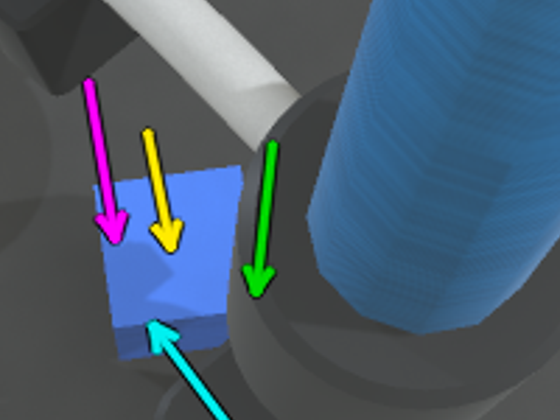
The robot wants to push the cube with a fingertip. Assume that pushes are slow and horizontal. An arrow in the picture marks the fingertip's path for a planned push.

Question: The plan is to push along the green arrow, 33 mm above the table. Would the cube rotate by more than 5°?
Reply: Yes.
